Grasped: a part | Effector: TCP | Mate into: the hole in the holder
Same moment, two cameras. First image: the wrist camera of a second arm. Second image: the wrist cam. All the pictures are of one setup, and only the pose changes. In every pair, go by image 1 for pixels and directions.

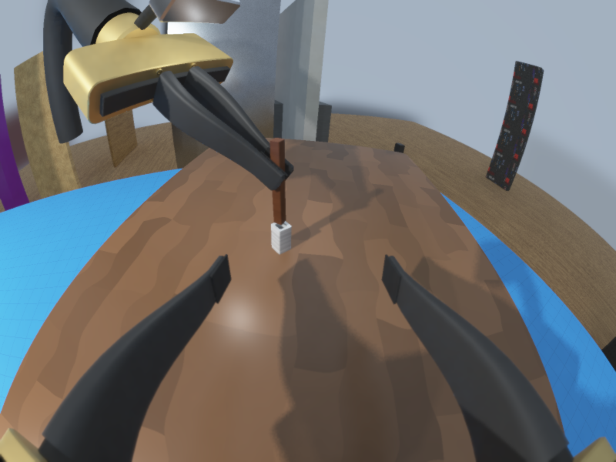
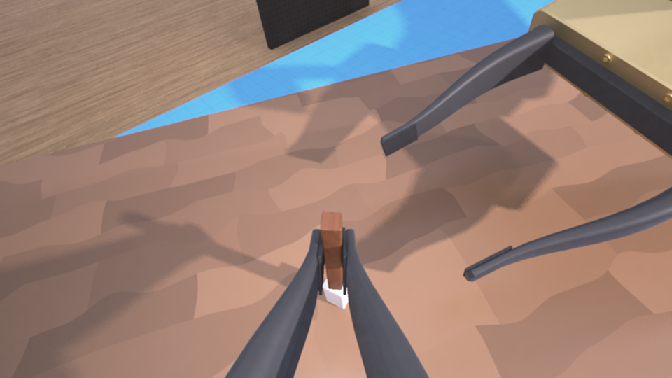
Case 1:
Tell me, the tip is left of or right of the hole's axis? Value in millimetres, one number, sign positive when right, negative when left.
-1.0

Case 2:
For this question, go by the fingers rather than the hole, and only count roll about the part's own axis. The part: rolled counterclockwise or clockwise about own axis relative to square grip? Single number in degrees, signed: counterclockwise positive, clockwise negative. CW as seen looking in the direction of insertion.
-3

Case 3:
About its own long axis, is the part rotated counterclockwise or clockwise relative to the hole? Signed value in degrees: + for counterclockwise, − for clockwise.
+24

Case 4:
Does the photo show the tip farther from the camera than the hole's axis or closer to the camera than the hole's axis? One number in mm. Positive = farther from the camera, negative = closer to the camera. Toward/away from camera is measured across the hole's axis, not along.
+1.3

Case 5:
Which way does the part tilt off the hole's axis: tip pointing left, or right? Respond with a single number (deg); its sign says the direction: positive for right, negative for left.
+2

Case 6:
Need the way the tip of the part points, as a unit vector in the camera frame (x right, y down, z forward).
[-0.04, 0.80, 0.60]

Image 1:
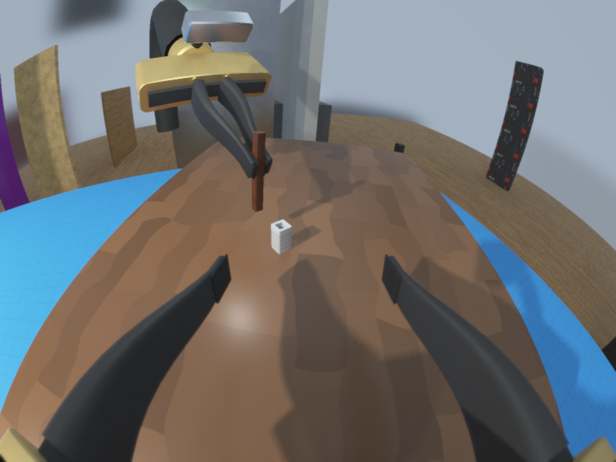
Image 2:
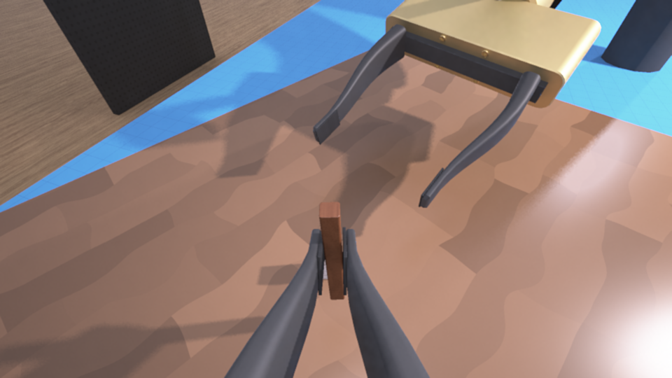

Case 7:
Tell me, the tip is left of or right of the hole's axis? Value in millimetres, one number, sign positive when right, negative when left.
-18.3

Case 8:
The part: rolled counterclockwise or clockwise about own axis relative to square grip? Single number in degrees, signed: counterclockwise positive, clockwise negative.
0

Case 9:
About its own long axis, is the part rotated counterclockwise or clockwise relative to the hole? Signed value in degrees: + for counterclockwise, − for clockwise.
0

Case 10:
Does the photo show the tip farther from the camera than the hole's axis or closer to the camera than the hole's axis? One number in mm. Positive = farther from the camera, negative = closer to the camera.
+19.4

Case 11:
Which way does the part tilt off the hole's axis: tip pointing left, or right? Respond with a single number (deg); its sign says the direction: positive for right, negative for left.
-3

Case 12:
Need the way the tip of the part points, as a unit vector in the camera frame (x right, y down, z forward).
[-0.12, 0.82, 0.56]

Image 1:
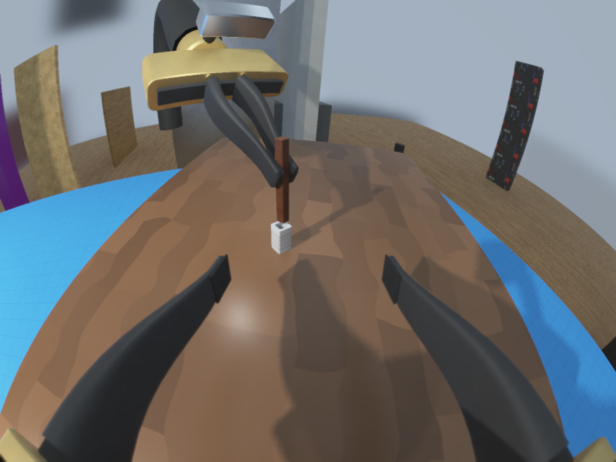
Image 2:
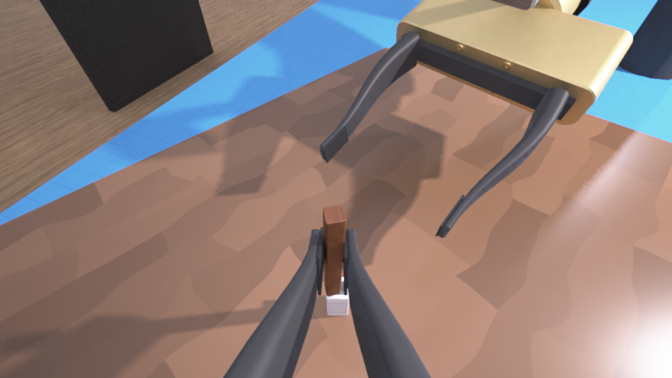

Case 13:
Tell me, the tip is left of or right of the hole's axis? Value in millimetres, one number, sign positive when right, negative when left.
+1.3

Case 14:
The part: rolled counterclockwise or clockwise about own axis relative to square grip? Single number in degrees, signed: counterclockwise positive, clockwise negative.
+13

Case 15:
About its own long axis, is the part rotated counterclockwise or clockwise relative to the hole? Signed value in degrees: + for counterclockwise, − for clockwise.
+13

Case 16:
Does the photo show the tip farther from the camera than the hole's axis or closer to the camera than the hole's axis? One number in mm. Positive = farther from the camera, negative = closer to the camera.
+3.0

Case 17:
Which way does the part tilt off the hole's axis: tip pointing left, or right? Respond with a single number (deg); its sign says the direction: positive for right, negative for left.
+2

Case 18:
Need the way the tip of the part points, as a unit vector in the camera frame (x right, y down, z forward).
[-0.04, 0.82, 0.57]
